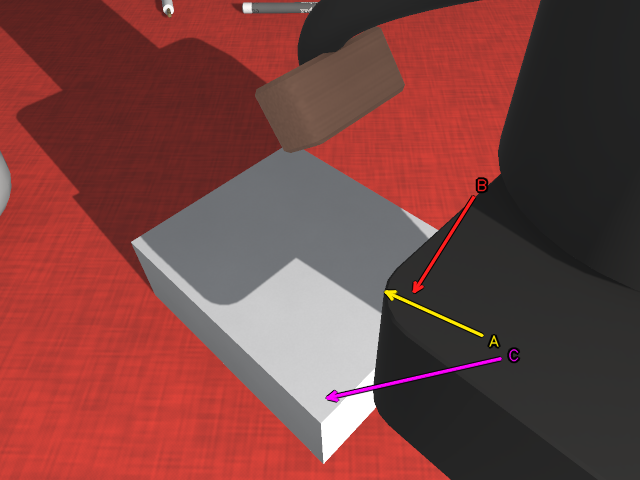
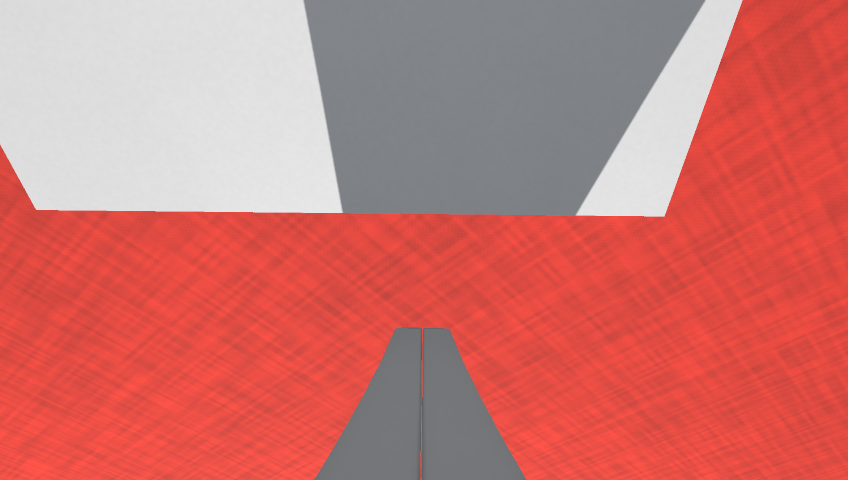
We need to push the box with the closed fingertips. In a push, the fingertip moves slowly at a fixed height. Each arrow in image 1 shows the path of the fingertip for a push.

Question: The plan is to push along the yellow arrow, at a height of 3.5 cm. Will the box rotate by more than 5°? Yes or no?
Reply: No
